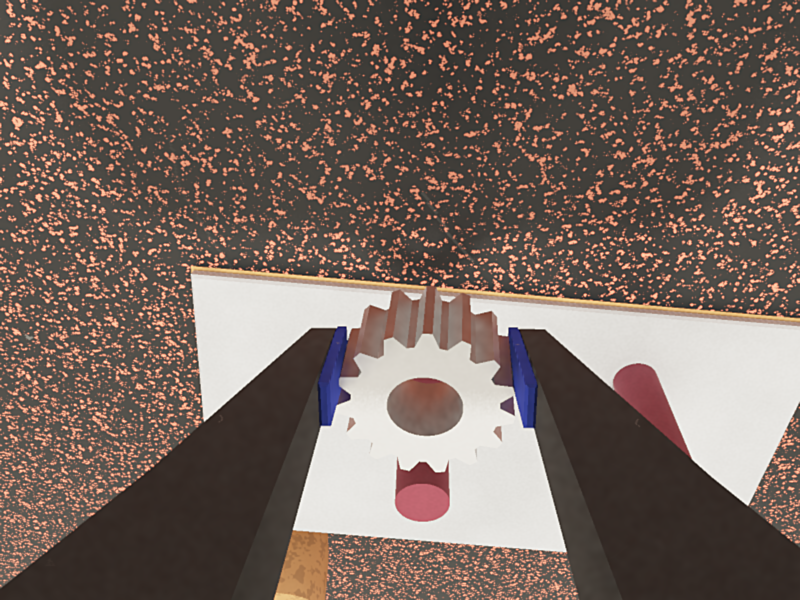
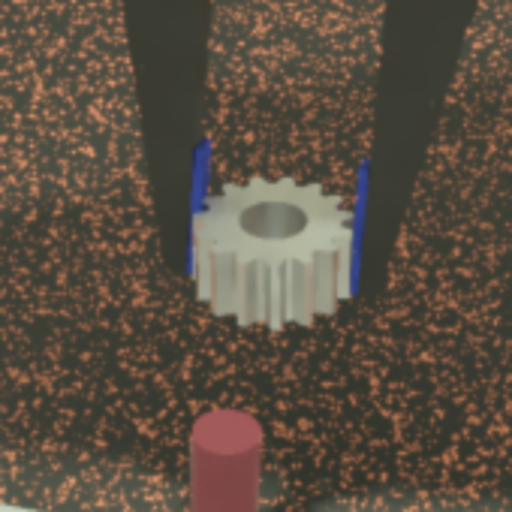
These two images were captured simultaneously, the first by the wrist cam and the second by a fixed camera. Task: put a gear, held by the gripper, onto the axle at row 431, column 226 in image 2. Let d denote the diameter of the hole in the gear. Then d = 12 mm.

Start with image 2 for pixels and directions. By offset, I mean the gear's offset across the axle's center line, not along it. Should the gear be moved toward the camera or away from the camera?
toward the camera
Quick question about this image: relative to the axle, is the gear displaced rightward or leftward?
It's displaced rightward.
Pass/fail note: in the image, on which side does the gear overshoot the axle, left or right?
Right
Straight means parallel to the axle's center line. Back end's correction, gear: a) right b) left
a
